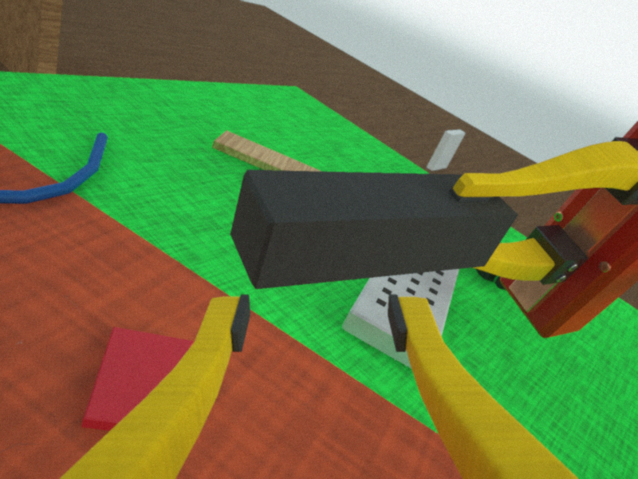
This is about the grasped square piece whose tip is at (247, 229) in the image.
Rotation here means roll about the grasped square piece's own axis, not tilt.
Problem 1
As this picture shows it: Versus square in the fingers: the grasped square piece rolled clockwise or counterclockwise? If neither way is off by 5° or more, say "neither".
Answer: counterclockwise

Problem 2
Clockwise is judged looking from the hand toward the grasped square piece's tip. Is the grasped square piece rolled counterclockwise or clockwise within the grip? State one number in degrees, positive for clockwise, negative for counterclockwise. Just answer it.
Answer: +6.6

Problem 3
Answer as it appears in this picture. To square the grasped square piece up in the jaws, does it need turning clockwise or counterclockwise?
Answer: clockwise

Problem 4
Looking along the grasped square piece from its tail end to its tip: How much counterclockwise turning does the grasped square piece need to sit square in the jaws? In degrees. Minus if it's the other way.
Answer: +6.6
